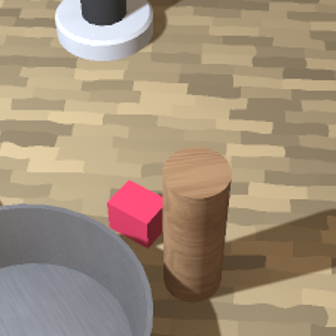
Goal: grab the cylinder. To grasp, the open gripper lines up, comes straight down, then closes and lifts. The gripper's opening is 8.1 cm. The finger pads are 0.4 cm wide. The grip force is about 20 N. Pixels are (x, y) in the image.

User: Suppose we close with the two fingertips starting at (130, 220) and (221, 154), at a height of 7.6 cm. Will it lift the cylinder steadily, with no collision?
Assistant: No
